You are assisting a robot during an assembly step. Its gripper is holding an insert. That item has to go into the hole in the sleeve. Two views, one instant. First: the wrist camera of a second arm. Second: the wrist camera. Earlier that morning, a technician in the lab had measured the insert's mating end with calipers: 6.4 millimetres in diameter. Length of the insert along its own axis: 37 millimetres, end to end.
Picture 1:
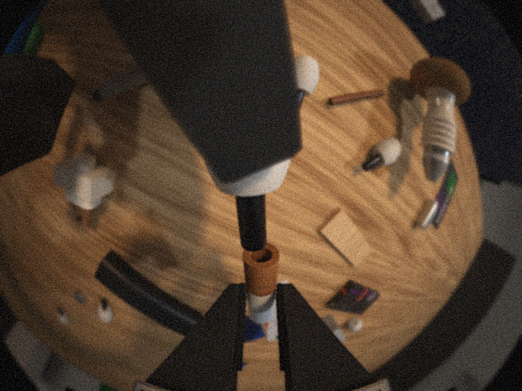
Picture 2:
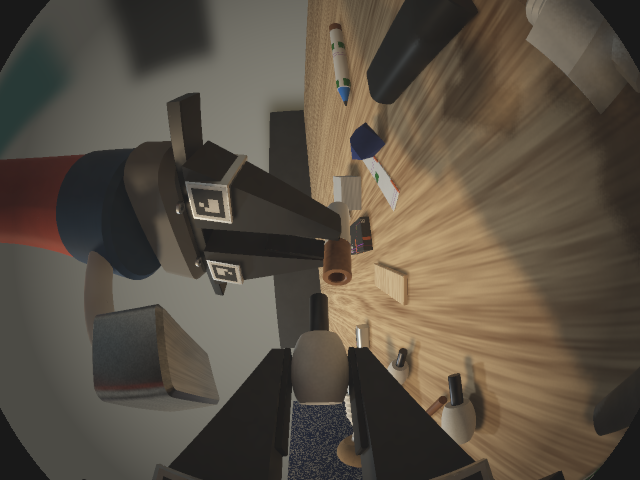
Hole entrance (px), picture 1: [260, 254]
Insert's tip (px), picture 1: [253, 243]
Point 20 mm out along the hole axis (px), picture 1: [260, 196]
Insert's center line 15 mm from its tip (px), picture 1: [249, 185]
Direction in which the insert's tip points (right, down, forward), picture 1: [0.04, 0.92, 0.40]
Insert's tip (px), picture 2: [318, 297]
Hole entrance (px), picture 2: [337, 277]
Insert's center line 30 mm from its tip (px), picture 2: [320, 382]
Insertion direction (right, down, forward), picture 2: [0.06, -0.72, 0.69]
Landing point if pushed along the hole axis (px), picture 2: [320, 272]
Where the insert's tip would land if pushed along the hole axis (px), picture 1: [254, 271]
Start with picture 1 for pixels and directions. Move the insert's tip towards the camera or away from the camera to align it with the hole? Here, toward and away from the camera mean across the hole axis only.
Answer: Away
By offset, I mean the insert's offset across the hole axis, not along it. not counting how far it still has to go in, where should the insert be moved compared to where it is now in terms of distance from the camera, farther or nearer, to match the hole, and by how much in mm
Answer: farther, 6.9 mm
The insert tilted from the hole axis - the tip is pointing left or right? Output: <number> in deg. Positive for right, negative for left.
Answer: 2.3
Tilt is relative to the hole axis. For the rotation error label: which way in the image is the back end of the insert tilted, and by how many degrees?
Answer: Left, 2.3°
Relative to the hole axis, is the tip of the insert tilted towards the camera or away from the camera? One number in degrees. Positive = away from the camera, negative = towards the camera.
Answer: -4.1
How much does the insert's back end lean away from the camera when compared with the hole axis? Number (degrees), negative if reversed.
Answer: 4.1
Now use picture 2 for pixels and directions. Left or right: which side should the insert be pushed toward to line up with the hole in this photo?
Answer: right
